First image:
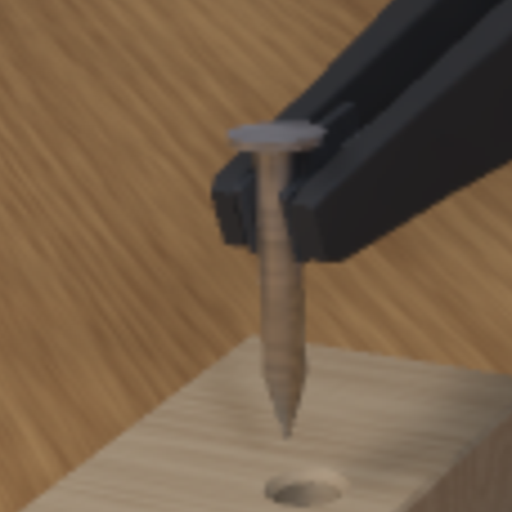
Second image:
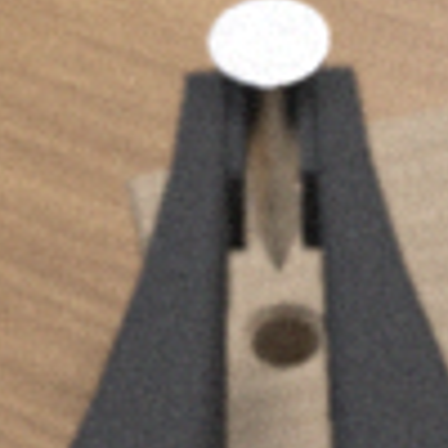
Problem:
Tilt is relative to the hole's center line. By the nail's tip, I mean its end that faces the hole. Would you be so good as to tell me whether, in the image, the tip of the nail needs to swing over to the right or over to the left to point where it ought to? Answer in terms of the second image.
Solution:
It needs to swing 3° over to the right.
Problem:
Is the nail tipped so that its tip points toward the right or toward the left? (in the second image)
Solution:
Its tip points toward the left.
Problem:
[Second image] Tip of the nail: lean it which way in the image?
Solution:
Right
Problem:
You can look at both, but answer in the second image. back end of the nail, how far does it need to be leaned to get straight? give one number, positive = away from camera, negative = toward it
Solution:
+6°
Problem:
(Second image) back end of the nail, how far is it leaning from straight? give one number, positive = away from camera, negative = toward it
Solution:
-6°
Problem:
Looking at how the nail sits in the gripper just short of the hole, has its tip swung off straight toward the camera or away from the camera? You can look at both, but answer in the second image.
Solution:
Its tip has swung 6° away from the camera.
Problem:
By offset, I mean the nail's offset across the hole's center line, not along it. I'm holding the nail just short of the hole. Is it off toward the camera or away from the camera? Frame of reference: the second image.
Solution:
It's off away from the camera.
